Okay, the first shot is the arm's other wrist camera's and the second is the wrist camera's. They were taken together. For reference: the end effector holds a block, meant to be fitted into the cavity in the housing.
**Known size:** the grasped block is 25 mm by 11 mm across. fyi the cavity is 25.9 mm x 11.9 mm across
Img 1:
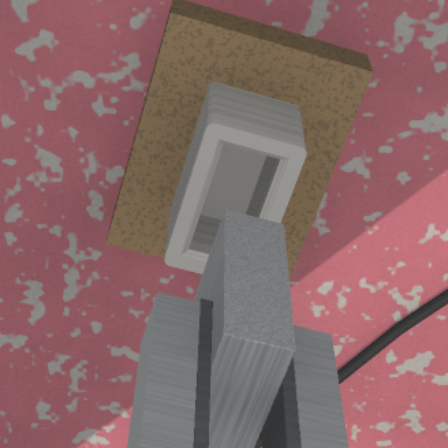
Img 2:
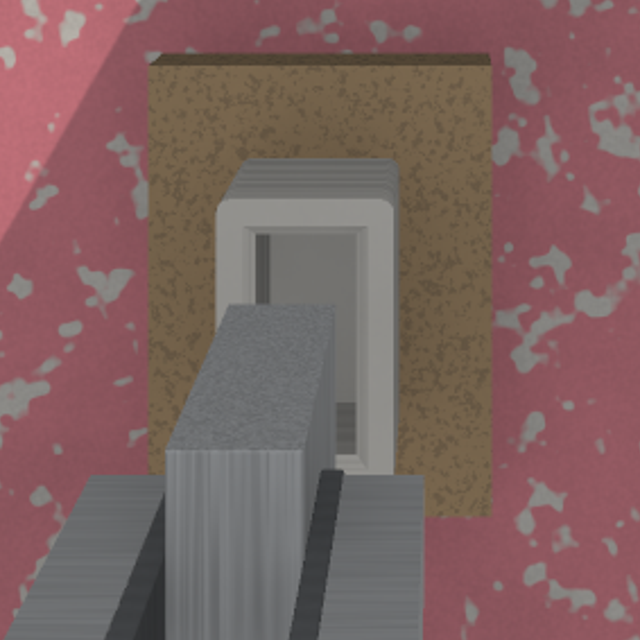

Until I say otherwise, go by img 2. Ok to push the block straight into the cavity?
Yes. It's lined up and straight, so guide it straight in.
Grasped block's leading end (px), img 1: (234, 272)
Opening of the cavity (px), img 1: (233, 208)
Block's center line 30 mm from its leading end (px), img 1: (234, 380)
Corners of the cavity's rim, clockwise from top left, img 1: (223, 146), (280, 162), (242, 266), (188, 252)
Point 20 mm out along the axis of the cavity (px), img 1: (233, 262)
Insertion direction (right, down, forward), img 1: [-0.02, -0.50, 0.87]
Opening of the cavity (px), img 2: (305, 348)
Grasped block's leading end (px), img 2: (282, 426)
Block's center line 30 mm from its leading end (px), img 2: (243, 573)
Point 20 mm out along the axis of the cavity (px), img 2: (287, 416)
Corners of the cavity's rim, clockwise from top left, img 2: (254, 237), (355, 237), (355, 458), (254, 459)
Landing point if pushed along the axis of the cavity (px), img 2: (303, 346)
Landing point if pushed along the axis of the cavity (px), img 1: (233, 209)
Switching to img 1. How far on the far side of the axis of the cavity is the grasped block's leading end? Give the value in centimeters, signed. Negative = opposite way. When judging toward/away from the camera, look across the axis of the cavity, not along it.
0.02
